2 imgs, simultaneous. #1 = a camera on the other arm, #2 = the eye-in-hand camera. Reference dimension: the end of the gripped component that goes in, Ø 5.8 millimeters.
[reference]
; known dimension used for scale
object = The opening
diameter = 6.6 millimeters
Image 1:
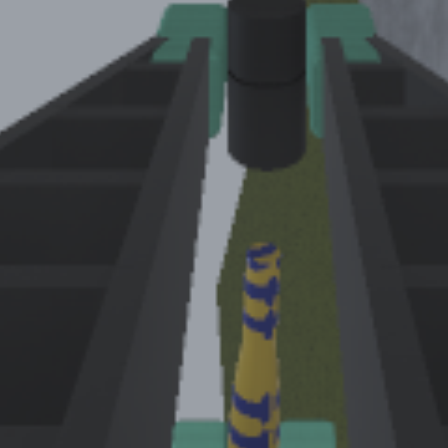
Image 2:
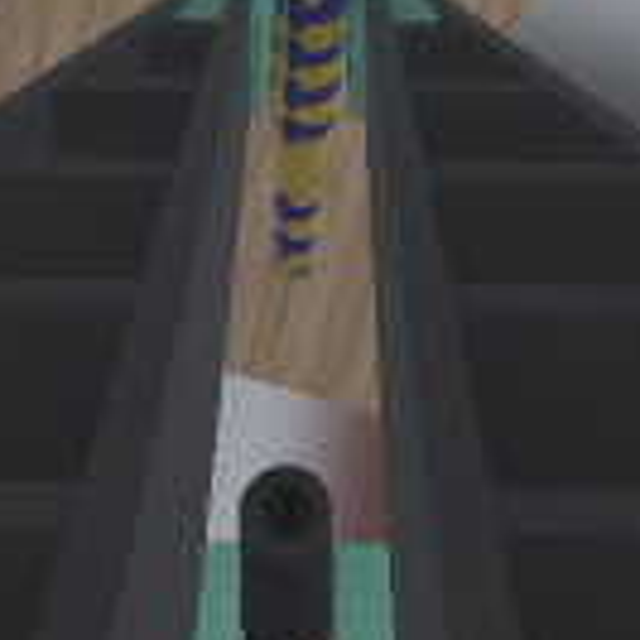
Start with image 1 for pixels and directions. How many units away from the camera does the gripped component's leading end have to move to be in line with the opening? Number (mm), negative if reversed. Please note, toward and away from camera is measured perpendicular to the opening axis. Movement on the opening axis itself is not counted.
-14.5

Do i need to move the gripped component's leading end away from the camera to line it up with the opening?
no

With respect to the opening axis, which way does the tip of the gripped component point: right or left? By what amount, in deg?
right, 3 deg

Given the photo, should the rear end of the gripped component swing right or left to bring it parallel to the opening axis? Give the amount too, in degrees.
right, 3 deg
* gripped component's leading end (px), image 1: (263, 252)
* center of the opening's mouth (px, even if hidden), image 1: (267, 150)
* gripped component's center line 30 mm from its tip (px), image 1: (254, 419)
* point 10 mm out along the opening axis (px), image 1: (267, 213)
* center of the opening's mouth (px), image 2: (285, 510)
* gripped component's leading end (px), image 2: (293, 257)
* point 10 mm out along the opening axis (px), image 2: (285, 456)
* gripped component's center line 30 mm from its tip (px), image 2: (305, 75)
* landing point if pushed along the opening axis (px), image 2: (294, 397)
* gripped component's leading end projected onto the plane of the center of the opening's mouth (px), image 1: (263, 103)

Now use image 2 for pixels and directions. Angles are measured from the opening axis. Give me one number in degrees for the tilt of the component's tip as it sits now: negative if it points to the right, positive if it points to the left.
+3°
